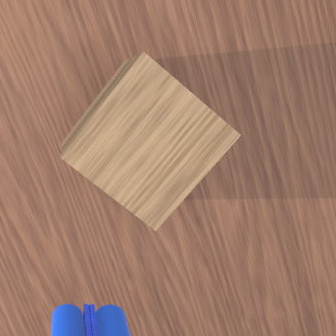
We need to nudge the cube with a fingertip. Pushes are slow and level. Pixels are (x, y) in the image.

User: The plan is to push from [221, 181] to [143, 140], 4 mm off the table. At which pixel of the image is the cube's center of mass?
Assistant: [138, 139]

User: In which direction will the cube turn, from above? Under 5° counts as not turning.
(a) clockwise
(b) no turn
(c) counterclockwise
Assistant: b
